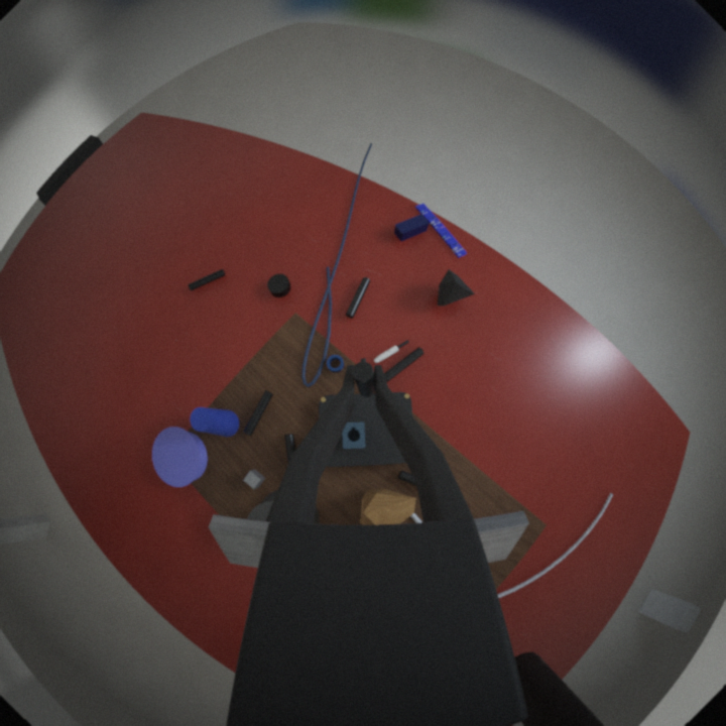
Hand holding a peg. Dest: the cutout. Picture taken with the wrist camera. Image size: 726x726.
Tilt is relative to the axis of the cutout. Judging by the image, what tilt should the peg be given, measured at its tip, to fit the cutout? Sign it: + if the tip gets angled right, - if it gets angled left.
-3°
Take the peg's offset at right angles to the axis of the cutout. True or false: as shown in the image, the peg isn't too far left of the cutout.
True
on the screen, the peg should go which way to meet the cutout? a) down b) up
a
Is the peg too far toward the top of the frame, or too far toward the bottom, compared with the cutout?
Too far toward the top
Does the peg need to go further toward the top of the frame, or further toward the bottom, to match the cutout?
Further toward the bottom
